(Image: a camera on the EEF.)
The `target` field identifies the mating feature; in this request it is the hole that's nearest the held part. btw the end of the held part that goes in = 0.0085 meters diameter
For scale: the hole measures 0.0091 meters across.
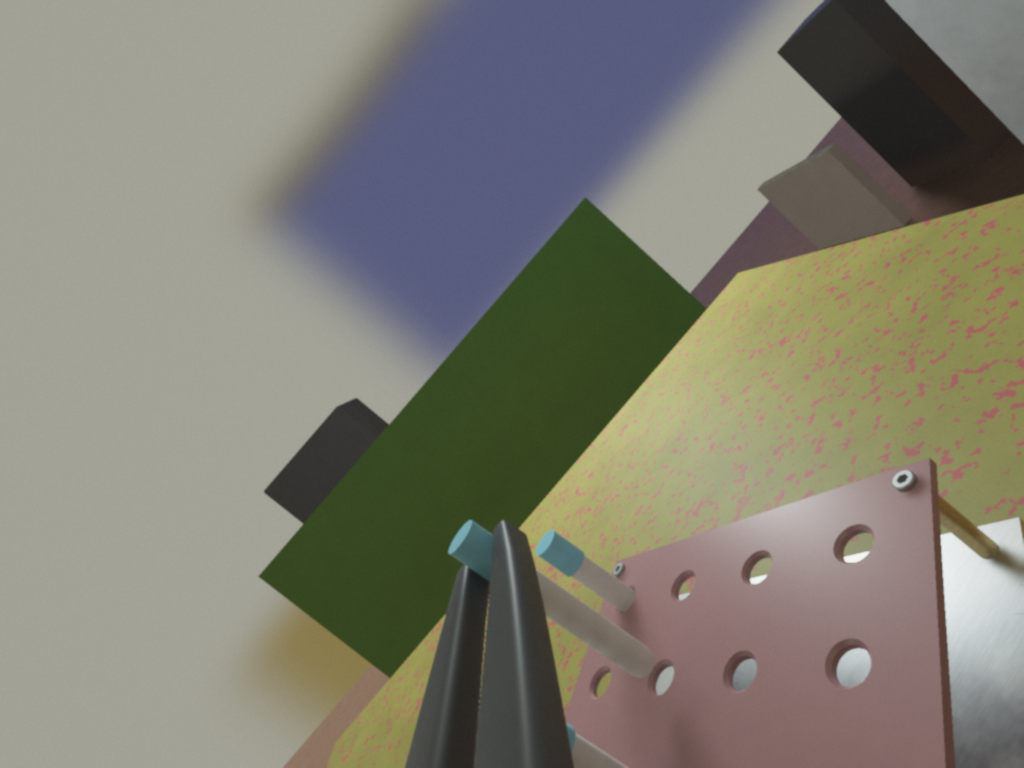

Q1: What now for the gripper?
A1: Move the held part 4 mm farther from the camera. Then push it straight in.
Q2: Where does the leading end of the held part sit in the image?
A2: (650, 668)
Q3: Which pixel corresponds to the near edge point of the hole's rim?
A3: (668, 683)
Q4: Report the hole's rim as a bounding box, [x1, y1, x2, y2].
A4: [649, 662, 671, 693]
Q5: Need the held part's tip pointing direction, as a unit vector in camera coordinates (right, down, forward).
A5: [0.79, 0.60, 0.15]
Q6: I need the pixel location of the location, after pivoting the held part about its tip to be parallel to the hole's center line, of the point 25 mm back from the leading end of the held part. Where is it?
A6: (580, 620)
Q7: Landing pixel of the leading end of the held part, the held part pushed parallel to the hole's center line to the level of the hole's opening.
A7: (669, 681)
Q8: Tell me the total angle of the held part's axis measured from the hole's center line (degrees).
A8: 0
